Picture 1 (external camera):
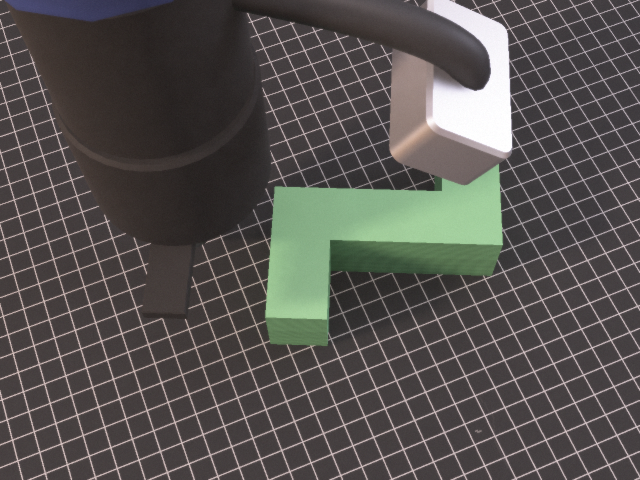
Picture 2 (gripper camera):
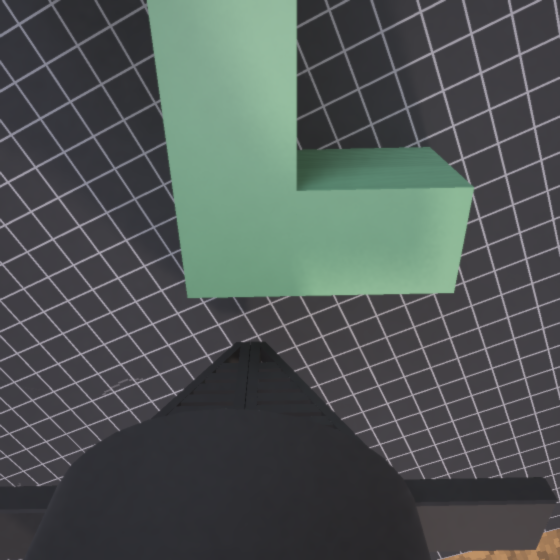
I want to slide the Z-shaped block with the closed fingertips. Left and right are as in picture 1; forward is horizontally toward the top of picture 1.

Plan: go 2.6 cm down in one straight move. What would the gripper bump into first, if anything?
The table
